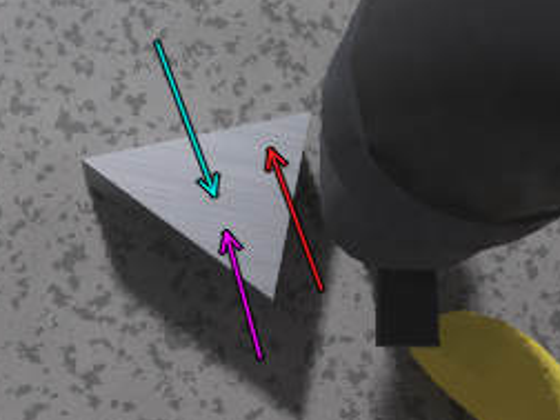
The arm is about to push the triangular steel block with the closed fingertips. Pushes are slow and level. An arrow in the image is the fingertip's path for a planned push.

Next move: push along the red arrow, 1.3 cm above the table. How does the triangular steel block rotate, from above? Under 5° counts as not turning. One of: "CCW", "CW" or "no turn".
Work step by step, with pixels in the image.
The push goes from (321, 289) to (270, 150).
In the image, it goes mostly up.
The center of mass is at (218, 199).
The push's line passes right of the center of mass.
Pushing up, right of the center of mass, turns it counterclockwise.
Answer: CCW
